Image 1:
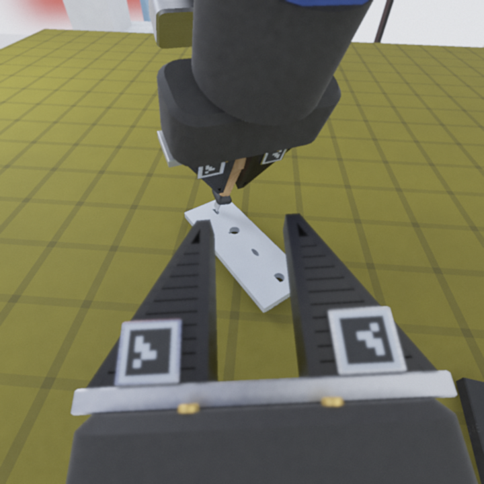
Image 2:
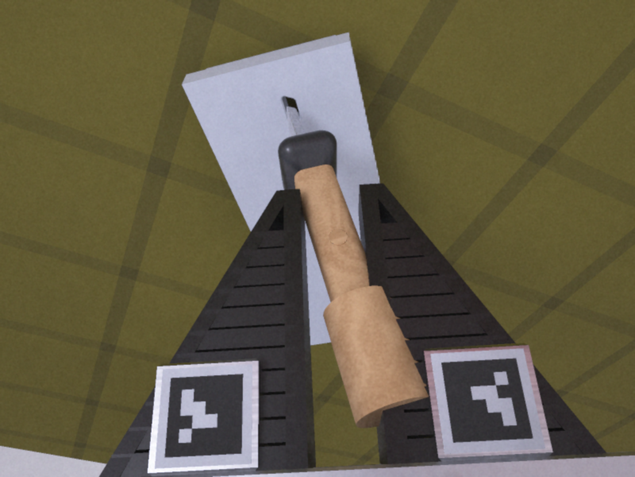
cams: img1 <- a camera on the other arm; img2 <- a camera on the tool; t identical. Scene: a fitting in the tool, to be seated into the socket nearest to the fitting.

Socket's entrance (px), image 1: [216, 211]
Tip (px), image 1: [216, 208]
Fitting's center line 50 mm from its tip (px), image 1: [235, 164]
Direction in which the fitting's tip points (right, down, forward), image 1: [-0.34, 0.52, 0.78]
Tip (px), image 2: [292, 116]
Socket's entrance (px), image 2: [292, 110]
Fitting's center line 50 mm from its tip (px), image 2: [352, 291]
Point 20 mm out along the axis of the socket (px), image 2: [288, 154]
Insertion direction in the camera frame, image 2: [0.00, -0.68, 0.73]
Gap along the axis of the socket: 3.1 mm
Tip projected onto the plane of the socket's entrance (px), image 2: [292, 110]
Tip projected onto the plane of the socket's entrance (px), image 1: [216, 211]

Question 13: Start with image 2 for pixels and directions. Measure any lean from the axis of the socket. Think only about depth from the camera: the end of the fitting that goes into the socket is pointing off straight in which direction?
Toward the camera

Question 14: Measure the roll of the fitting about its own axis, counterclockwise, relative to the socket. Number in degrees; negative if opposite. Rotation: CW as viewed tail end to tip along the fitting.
-11

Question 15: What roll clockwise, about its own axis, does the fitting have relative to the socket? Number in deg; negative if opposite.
+11

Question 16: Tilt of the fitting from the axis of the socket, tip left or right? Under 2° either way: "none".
Left

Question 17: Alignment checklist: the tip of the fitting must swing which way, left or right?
right

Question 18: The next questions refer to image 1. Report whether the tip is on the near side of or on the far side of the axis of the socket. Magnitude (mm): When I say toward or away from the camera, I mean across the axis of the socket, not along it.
Far side, 0.1 mm

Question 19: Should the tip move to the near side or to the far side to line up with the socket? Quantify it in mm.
Near side, 0.1 mm
